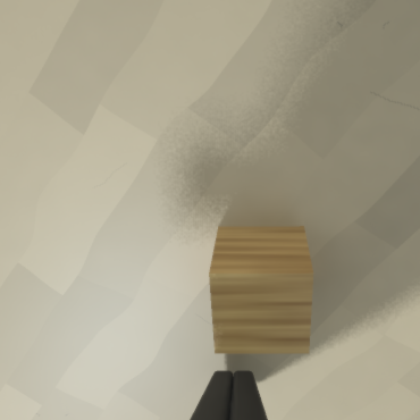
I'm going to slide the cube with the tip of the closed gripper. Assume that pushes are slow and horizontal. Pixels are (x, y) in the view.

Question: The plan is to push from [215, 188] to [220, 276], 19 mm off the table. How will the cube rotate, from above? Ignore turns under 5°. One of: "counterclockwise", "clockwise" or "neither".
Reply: counterclockwise
